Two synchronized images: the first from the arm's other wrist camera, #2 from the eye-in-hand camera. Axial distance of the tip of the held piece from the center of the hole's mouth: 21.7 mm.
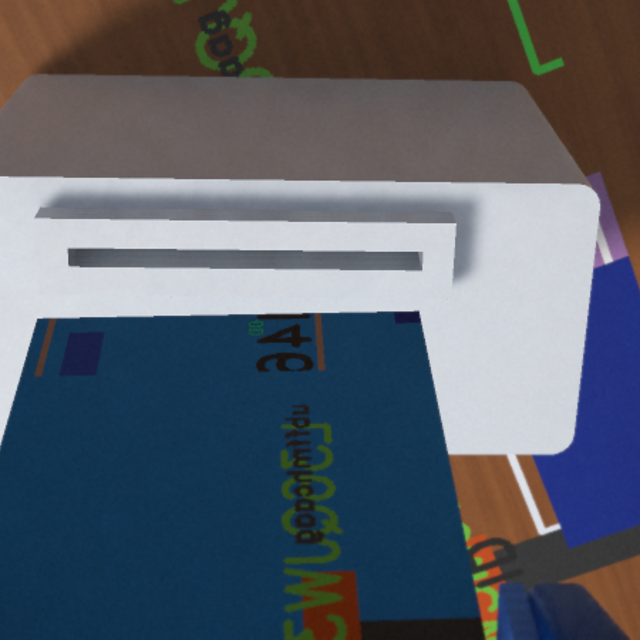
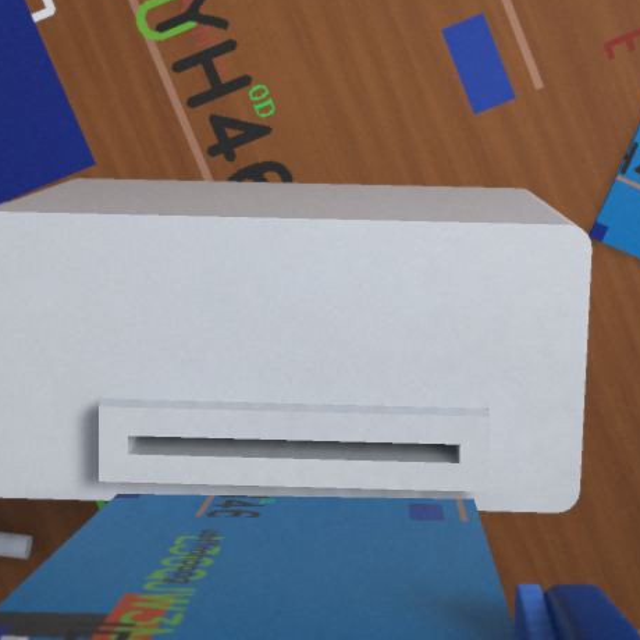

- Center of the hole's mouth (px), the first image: (246, 259)
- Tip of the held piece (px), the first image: (229, 316)
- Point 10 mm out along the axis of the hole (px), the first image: (243, 285)
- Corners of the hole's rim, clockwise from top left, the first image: (67, 248), (423, 252), (422, 270), (68, 266)
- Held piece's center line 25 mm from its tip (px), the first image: (224, 430)
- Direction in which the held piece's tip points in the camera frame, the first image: [-0.04, -0.49, 0.87]
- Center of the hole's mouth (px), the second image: (293, 449)
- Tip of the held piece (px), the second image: (294, 499)
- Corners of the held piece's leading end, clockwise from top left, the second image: (126, 493), (464, 498), (464, 504), (126, 499)
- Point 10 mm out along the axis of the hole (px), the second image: (289, 469)
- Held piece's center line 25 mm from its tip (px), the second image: (278, 542)
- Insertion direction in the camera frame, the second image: [0.02, -0.13, 0.99]
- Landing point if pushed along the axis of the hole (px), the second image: (302, 452)
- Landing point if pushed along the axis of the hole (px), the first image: (236, 256)
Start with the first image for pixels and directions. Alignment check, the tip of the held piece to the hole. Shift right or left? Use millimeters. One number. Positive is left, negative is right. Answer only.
-1.6
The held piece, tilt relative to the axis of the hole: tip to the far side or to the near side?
Near side
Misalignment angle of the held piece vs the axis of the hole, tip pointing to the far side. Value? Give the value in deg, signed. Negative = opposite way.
-8
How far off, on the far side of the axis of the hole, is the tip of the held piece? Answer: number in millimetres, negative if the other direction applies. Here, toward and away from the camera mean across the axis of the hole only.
-0.4
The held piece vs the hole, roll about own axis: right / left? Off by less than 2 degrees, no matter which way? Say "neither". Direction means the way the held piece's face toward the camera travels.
neither
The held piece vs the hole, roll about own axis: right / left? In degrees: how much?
1 degree left
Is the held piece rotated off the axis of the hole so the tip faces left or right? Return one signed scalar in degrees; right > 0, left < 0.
-2
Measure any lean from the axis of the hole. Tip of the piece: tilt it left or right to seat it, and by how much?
Right by 2°
